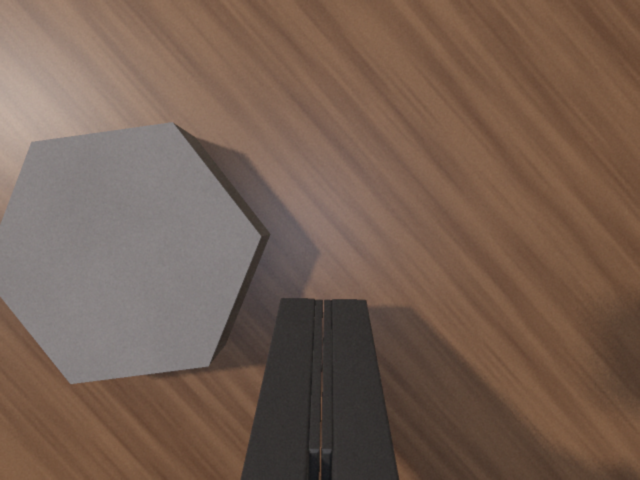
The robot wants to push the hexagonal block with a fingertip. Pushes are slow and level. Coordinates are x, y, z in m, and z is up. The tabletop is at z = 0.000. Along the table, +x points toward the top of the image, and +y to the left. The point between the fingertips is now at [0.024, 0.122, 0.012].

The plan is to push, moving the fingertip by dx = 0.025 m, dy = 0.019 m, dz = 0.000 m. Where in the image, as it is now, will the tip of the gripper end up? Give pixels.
[240, 220]

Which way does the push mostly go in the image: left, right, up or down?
up

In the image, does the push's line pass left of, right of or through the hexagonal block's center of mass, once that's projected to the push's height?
Right of it

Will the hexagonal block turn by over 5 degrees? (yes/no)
yes
